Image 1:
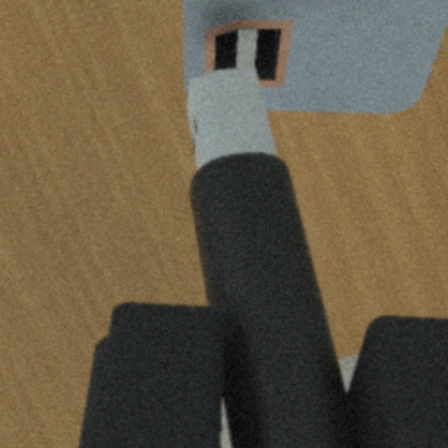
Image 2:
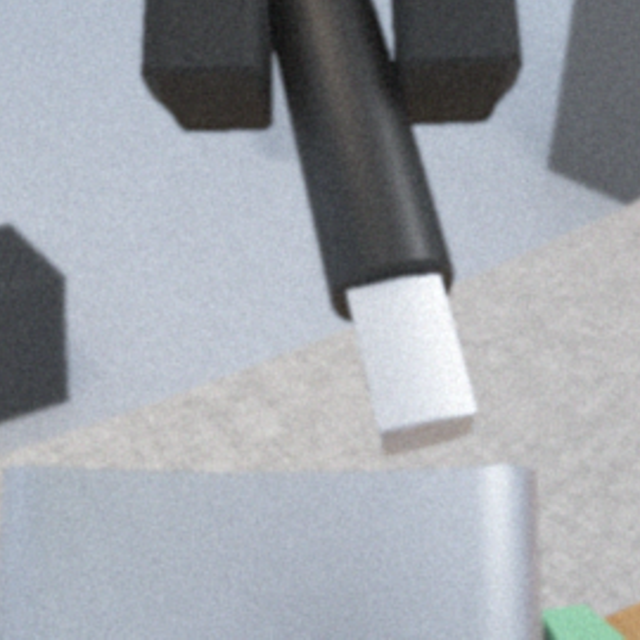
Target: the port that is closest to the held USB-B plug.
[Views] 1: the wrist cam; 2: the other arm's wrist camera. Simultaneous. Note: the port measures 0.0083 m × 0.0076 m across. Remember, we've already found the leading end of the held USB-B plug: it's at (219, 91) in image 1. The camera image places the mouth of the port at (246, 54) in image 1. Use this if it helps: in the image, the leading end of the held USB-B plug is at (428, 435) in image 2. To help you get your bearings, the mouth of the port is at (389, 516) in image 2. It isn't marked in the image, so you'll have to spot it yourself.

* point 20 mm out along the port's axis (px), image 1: (245, 189)
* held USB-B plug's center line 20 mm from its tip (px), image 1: (251, 247)
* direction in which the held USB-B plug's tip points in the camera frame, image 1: [-0.12, -0.84, 0.53]
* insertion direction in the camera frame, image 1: [0.08, -0.80, 0.60]
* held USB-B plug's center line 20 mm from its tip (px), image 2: (372, 211)
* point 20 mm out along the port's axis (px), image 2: (383, 268)
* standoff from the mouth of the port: 6.2 mm
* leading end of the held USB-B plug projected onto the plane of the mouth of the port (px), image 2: (431, 515)
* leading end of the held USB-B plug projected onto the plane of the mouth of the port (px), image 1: (220, 54)
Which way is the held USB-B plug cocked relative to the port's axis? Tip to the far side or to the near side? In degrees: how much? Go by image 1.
near side, 5.7°
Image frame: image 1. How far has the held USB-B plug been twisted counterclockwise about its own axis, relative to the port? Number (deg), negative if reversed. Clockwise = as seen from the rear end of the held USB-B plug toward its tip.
-2.8
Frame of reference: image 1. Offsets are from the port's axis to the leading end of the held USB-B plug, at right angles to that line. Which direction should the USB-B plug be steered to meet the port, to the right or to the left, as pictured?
It should be steered to the right.
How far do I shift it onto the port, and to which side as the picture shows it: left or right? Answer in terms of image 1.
3.1 mm to the right
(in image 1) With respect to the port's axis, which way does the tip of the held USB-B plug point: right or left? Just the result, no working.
left
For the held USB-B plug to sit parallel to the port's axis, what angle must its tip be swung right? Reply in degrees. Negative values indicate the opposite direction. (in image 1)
+10.9
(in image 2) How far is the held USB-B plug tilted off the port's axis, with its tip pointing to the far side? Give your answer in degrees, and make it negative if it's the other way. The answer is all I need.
-4.9
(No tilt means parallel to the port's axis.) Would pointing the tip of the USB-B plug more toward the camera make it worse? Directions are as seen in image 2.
Yes
